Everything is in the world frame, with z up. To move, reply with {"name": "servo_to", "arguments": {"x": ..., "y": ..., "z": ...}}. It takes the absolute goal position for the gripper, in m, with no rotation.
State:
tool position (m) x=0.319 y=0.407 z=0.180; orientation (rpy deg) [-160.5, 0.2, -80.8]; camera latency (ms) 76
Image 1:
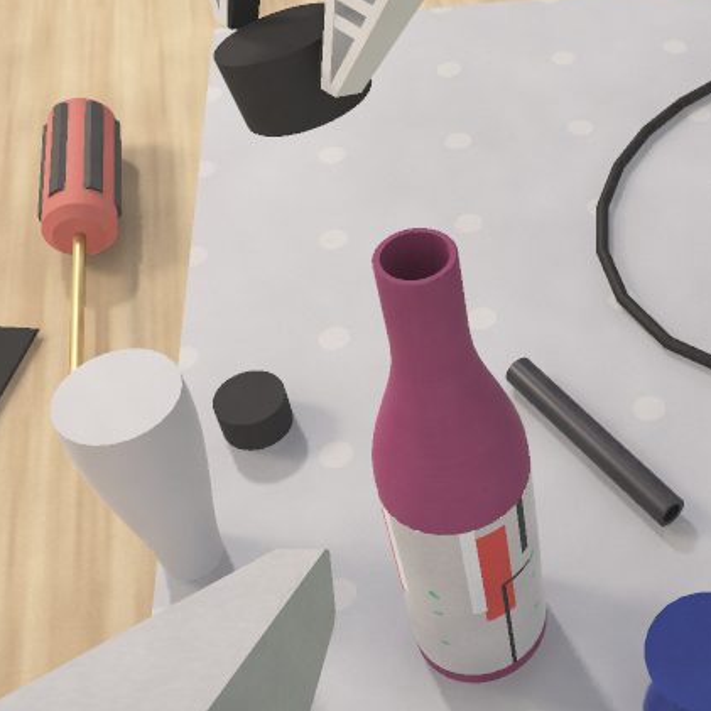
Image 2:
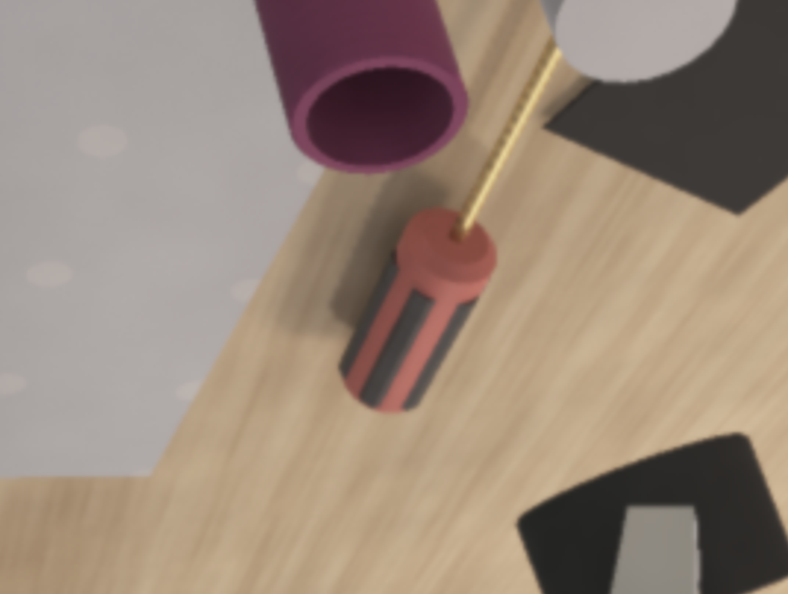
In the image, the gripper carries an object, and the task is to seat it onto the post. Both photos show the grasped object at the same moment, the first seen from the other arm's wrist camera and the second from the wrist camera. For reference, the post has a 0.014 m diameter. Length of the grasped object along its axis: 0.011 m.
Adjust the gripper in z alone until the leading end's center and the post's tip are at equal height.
{"name": "servo_to", "arguments": {"x": 0.319, "y": 0.407, "z": 0.146}}

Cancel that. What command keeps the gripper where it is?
{"name": "servo_to", "arguments": {"x": 0.319, "y": 0.407, "z": 0.180}}
